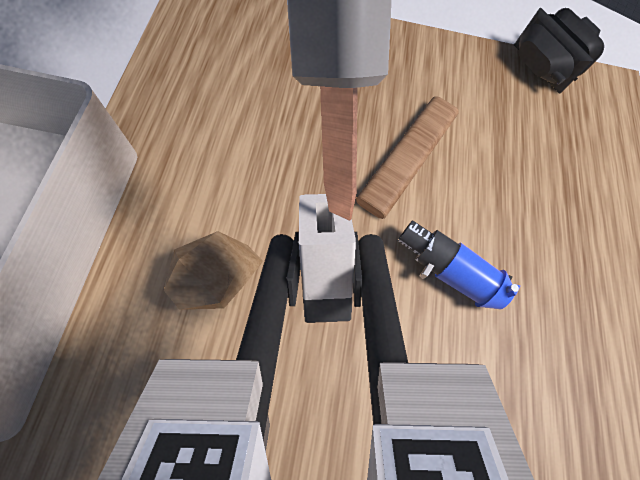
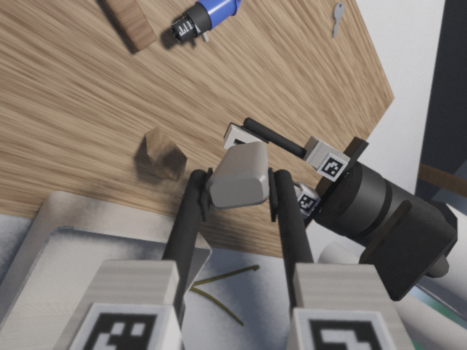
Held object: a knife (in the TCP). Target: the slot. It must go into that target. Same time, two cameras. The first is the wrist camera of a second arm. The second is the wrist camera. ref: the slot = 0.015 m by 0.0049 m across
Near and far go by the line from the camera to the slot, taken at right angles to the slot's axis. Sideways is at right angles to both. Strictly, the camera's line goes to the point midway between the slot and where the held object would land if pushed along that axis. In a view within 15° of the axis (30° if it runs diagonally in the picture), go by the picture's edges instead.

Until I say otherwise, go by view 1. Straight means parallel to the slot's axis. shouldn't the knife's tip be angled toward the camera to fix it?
no

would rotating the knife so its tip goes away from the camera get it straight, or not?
yes

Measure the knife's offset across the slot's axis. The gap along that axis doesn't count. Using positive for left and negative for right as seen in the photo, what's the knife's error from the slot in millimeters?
-4.1 mm

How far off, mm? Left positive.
-4.1 mm

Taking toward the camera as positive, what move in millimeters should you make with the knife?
-3.0 mm

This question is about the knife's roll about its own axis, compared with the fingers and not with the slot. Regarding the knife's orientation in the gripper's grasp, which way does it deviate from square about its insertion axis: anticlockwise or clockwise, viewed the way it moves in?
Anticlockwise

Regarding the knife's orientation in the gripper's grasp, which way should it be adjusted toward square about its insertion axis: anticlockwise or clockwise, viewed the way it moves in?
Clockwise

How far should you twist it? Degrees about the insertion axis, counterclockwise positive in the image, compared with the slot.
-36
